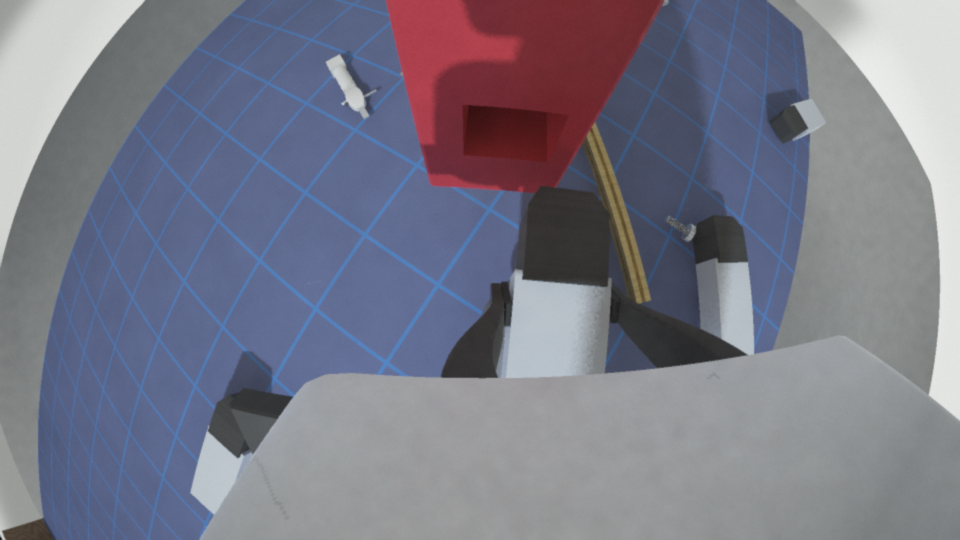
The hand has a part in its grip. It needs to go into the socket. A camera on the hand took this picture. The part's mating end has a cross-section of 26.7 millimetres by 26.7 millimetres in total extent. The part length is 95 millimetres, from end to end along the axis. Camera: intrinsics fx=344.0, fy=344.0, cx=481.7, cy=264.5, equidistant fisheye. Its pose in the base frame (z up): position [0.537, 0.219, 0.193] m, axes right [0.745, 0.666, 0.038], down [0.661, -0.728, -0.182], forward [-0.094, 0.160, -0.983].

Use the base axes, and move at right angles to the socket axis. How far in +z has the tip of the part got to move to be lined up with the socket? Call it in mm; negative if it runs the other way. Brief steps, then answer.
Move right ≈ -17.2 mm, along [0.77, 0.61, 0.19]
Move away from the camera ≈ -20.4 mm, along [0.15, 0.12, -0.98]
z: -17.2 × 0.19 + -20.4 × -0.98 = 16.7 mm
Final answer: 16.7
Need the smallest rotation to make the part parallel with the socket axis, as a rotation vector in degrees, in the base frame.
[-1, -1, 2]
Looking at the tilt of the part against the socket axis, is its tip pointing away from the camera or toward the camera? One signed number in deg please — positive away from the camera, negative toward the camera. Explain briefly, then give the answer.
If it were straight, the part would be seen about 68° from end-on
It's seen about 69° from end-on
Its back end leans 69 - 68 = 1° away from the camera, so its tip points toward the camera
Final answer: -1
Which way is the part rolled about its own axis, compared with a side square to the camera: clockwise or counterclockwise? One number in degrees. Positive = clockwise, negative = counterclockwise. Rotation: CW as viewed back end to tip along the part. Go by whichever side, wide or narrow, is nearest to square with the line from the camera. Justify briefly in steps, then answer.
Across its tip, its midline runs from [536, 195] to [586, 201]
Square to the camera, that would run from [536, 197] to [586, 199]
So it's rolled about 12° clockwise
Final answer: 12
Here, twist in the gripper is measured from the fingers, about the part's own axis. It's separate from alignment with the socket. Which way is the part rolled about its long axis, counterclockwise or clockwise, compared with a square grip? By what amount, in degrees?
0 degrees
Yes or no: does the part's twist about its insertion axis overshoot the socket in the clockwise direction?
No
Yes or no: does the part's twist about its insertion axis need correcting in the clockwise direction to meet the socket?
Yes
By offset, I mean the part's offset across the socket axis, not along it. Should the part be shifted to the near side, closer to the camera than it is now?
Yes
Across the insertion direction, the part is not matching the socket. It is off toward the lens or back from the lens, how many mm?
Back from the lens, 20.4 mm.
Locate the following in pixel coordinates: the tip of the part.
[561, 198]
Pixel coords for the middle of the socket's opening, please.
[510, 136]
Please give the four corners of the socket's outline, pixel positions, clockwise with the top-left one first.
[462, 104], [569, 115], [547, 162], [463, 155]
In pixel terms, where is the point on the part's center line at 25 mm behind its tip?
[558, 267]
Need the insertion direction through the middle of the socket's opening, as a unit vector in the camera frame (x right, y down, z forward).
[0.06, -0.98, 0.18]
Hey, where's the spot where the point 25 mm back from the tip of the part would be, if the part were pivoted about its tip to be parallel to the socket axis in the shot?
[561, 266]
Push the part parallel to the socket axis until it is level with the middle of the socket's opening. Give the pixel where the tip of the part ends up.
[560, 166]
